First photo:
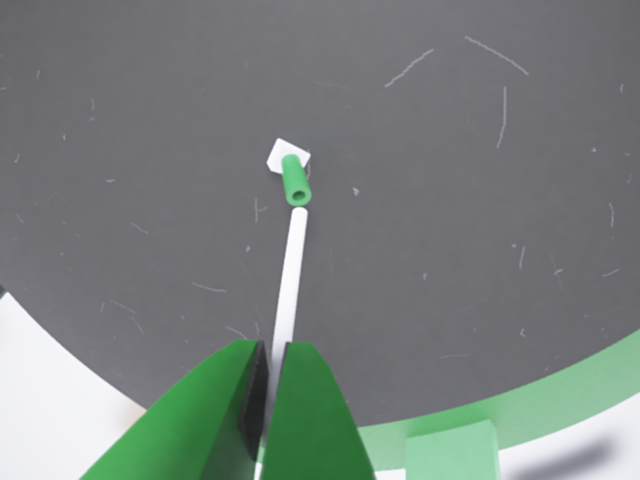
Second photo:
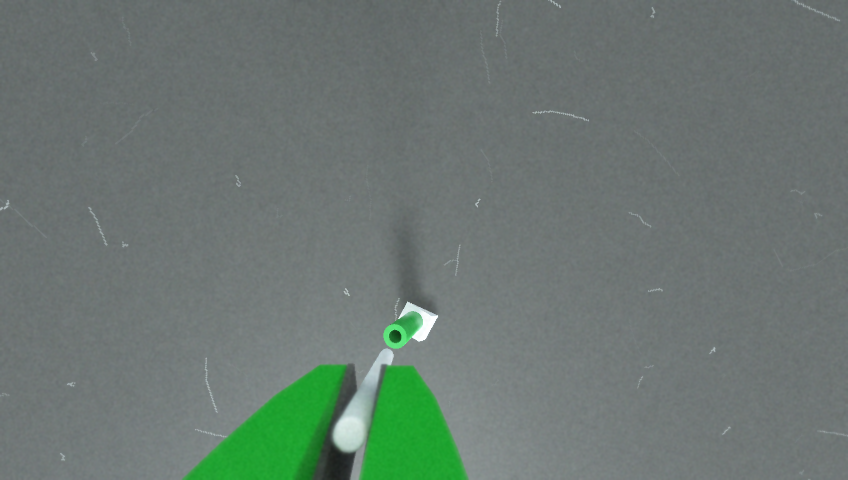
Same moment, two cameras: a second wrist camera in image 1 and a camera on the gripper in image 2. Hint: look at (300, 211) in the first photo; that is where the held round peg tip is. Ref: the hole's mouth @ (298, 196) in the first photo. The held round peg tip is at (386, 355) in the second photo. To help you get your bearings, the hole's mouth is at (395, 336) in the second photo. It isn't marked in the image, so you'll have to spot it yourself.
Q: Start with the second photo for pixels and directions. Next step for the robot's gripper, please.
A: Swing the held round peg's rear end 16° to the left and 10° toward the bottom of the picture, pivoting on its leading end. Shift the held round peg 1.2 mm to the left and 3.0 mm toward the top of the picture. Then push it straight in.
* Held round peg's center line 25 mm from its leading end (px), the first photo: (290, 282)
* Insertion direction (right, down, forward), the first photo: [-0.20, -0.71, 0.68]
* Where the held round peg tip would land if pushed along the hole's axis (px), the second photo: (398, 344)
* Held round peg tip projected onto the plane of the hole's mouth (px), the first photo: (295, 190)
